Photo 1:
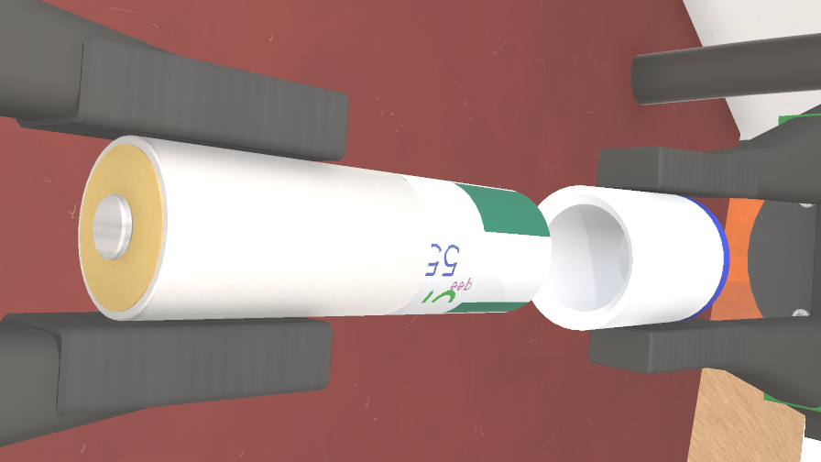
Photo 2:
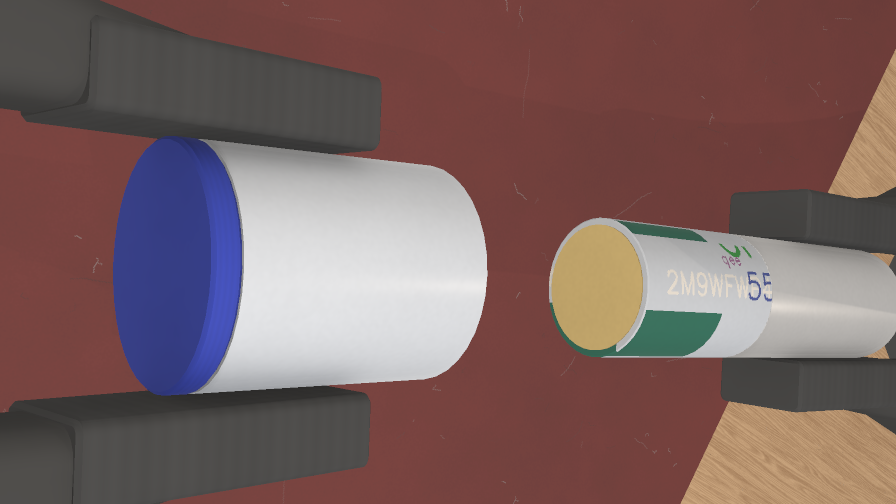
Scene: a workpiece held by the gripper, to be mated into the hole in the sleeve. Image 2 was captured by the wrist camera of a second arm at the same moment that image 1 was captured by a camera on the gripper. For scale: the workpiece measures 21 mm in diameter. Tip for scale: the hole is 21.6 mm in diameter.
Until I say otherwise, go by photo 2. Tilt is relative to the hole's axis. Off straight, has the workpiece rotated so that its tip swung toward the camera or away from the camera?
Away from the camera

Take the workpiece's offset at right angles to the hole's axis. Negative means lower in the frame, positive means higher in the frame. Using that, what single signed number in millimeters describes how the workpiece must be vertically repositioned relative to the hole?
+2 mm

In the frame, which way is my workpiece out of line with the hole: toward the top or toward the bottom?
bottom

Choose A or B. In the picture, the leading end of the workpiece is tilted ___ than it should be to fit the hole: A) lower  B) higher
B

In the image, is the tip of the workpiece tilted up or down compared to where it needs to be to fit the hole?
up

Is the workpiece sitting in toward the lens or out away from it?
in

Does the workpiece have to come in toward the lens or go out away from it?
out

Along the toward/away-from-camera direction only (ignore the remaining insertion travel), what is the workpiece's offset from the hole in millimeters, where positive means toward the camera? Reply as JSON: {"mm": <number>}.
{"mm": 5}
